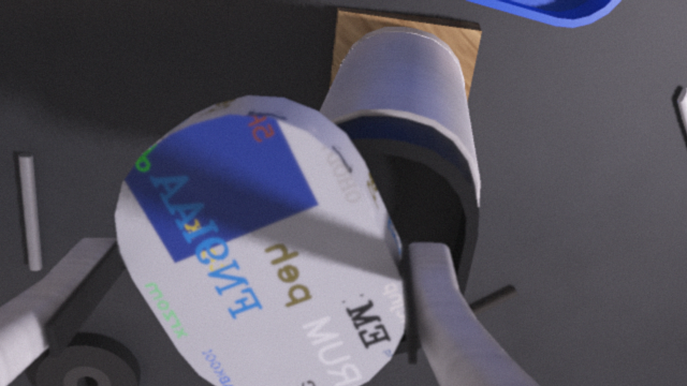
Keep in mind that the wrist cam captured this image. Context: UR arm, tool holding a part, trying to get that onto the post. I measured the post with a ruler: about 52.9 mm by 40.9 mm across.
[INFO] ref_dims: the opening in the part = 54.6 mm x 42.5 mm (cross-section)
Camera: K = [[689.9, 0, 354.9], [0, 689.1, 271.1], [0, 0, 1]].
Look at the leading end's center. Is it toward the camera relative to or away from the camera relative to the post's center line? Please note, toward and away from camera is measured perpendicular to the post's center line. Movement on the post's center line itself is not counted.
Toward
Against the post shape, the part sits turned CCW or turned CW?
CCW
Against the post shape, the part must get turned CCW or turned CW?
CW
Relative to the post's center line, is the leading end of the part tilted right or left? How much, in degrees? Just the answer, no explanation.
0 degrees
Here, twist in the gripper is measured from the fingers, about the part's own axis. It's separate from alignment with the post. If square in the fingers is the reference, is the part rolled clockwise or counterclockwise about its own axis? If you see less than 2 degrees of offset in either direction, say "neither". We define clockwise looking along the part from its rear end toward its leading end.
Counterclockwise
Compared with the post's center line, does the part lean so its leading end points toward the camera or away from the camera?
Away
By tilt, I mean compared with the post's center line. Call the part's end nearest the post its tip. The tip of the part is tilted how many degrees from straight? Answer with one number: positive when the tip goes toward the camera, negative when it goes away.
-4°
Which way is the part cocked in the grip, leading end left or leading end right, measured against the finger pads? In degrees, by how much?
Right, 3 degrees
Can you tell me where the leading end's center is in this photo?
(277, 242)
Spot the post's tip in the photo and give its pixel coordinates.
(376, 256)
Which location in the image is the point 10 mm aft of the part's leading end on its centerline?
(267, 264)
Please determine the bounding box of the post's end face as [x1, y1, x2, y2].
[281, 138, 478, 355]
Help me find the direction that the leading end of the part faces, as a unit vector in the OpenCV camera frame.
[0.07, -0.44, 0.90]
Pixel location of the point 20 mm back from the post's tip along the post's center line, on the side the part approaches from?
(369, 306)
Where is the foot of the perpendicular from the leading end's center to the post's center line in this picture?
(372, 287)
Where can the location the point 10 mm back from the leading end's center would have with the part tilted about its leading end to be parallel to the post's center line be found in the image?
(266, 267)
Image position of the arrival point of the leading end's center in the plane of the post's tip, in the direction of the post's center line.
(288, 213)
